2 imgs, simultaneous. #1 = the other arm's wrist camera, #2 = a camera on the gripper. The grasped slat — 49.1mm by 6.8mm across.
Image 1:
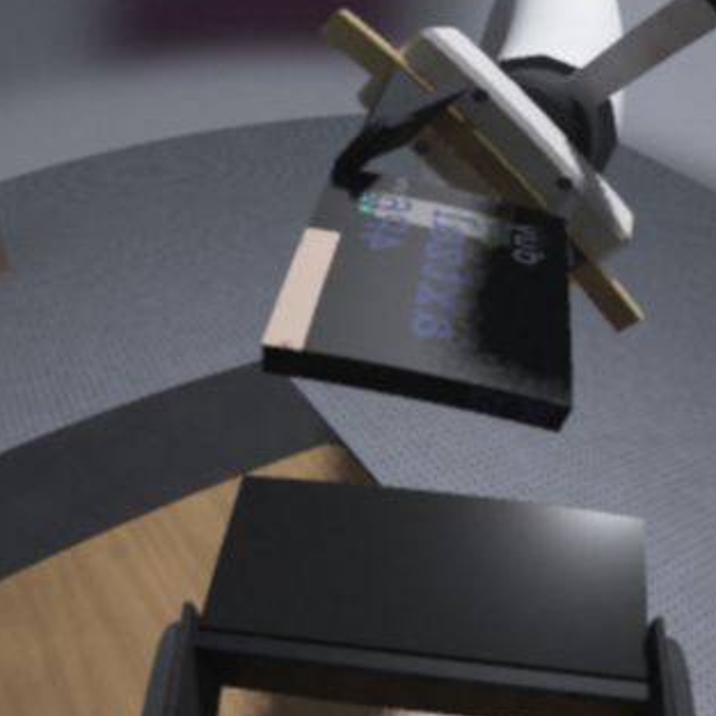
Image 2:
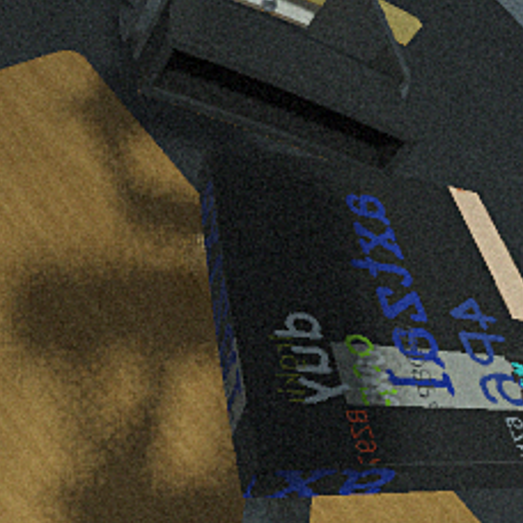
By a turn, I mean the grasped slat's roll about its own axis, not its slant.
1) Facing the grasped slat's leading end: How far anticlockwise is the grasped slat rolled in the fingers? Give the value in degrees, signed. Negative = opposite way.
29

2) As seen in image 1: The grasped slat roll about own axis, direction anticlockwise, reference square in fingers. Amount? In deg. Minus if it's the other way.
29

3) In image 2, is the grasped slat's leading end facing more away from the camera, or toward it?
away

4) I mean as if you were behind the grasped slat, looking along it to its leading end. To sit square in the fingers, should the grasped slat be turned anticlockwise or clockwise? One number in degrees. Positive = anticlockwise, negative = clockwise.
29
